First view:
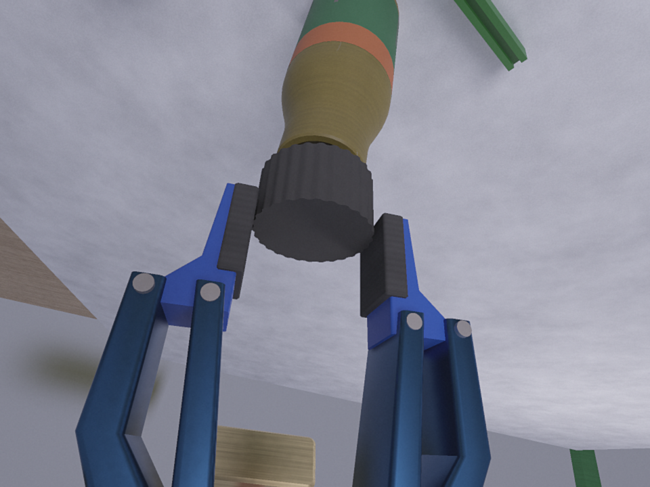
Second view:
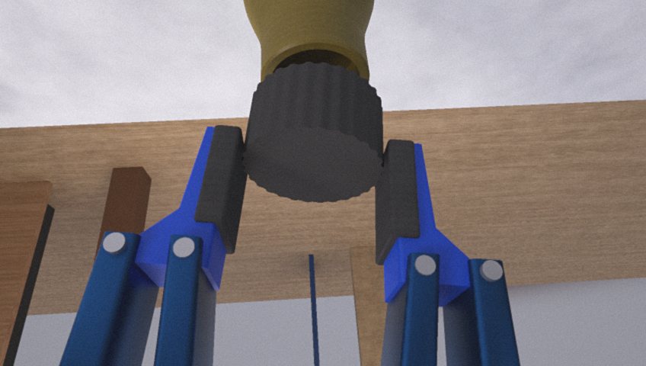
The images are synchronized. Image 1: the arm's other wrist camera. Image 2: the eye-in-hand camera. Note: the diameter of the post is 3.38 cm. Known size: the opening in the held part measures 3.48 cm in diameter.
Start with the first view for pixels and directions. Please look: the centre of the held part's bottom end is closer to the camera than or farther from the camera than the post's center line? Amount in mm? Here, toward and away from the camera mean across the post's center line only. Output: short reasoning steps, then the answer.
The first view: leading end at (316, 183), post at (319, 169)
The second view: leading end at (317, 110), post at (315, 83)
Let g be the gap along the axis, d the offset away from the first view's camera, and s the offset to the right in the first view
s ≈ 0.1 mm
In the first view it looks 4.8 mm out along the axis: 0.73 g + 0.68 d = 4.8
In the second view it looks 8.1 mm out along the axis: 0.74 g - 0.67 d = 8.1
Solving: g = 8.8 mm, d = -2.4 mm
Answer: closer, 2.4 mm
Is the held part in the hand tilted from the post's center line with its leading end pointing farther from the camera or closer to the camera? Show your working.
If it were straight, the held part would be seen about 49° from end-on
It's seen about 51° from end-on
Its back end leans 51 - 49 = 2° farther from the camera, so its leading end points closer to the camera
Answer: closer
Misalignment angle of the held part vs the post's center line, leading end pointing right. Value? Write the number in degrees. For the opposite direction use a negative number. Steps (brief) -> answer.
Leading end at (316, 183)
20 mm back along its center line: (313, 231)
If it were straight, that would be at (306, 229)
The difference has a component of 7.1 px right
At about 3.07 px/mm, that's 7.1 / 3.07 = 2.3 mm
Its back end leans asin(2.3 / 20) = 7° that way, so its leading end points left
Answer: -7
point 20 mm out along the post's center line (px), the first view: (309, 212)
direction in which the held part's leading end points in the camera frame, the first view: [0.05, -0.86, 0.50]
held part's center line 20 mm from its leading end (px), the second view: (312, 166)
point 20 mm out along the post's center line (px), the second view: (319, 136)
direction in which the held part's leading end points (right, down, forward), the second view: [0.05, -0.86, 0.50]
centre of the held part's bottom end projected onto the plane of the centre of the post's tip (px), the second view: (315, 88)
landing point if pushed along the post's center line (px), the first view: (321, 165)
